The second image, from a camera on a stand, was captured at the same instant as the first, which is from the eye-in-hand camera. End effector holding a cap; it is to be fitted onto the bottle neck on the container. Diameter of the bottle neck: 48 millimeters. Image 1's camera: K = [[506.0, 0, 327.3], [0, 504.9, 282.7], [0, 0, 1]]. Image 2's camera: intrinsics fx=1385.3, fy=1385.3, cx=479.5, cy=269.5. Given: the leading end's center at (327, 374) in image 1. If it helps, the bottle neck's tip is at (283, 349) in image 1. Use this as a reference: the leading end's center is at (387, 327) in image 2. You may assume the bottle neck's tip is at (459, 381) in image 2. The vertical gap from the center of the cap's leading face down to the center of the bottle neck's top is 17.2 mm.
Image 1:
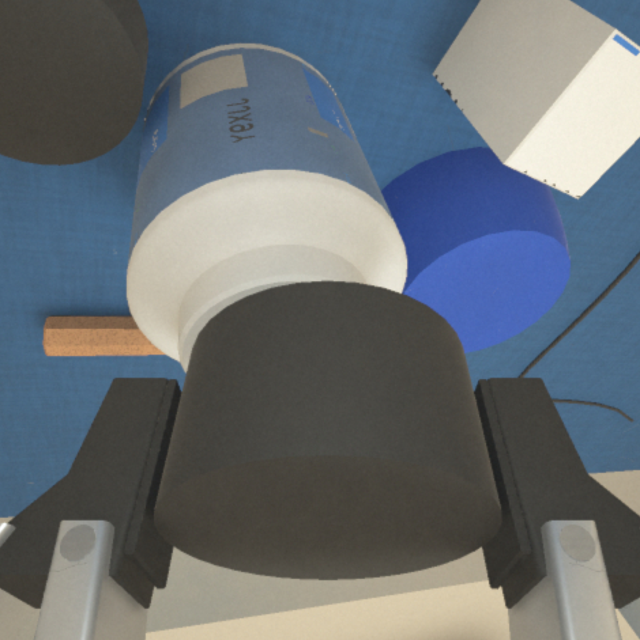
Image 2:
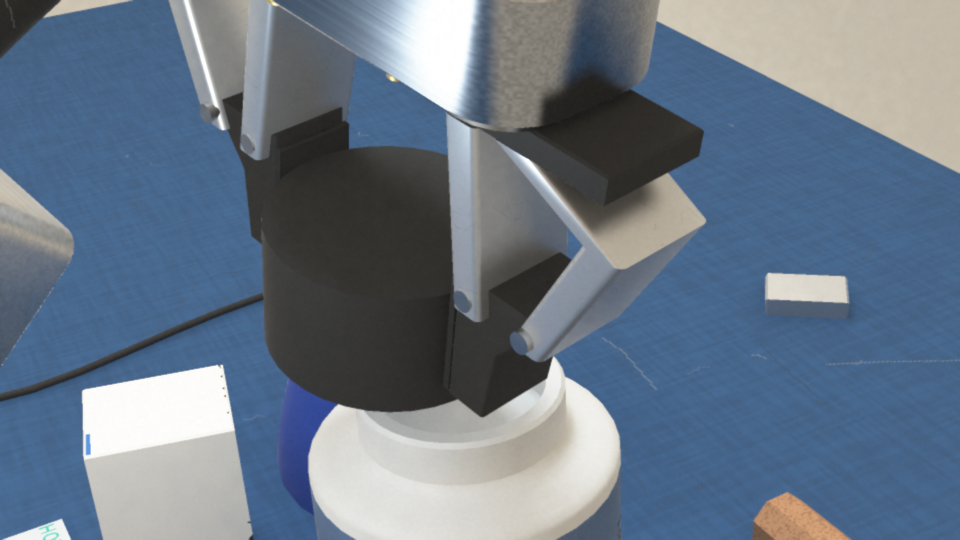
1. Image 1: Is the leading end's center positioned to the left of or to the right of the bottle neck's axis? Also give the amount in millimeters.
right, 8 mm
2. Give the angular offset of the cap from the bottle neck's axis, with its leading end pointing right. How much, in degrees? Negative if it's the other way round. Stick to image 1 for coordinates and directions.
11
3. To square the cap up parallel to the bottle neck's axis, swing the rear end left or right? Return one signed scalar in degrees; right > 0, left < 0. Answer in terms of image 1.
11
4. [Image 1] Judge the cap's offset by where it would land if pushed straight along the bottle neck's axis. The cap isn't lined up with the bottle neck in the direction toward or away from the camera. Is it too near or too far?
Too near
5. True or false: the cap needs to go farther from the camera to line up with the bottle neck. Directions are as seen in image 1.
True
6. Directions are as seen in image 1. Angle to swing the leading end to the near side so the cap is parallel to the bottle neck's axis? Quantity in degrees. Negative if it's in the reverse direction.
1
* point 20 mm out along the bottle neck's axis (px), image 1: (295, 424)
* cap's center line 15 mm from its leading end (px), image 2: (390, 273)
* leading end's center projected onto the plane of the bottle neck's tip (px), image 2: (394, 393)
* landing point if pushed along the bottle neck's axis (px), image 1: (312, 309)
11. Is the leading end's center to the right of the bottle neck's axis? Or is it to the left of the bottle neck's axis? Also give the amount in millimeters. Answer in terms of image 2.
left, 15 mm
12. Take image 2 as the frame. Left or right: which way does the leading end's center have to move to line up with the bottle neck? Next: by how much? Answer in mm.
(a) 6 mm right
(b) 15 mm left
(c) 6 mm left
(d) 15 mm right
d
